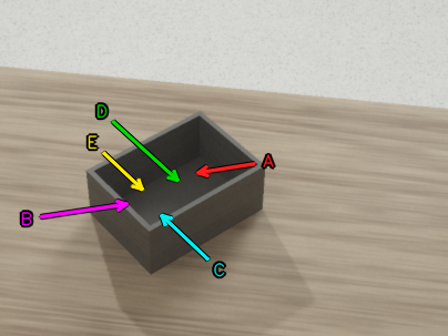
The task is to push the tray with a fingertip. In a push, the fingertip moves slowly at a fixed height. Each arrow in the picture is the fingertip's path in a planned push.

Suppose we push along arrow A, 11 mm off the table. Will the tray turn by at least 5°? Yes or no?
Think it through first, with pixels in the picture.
The push goes from [254, 163] to [198, 172].
In the picture, it goes mostly left.
The center of mass is at [176, 195]. Projected to the push's height, it's at [176, 201].
The push's line passes above the center of mass.
Pushing left, above the center of mass, turns it counterclockwise.
Answer: Yes
